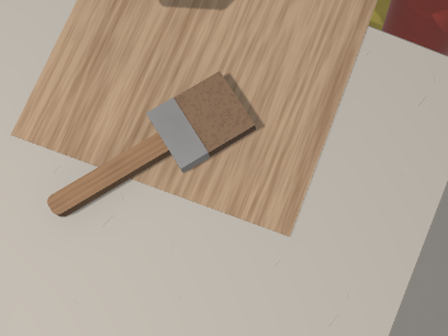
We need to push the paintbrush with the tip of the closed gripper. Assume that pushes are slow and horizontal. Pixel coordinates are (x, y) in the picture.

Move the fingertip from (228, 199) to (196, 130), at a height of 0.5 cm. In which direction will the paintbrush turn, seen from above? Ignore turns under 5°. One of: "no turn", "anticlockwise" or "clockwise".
anticlockwise
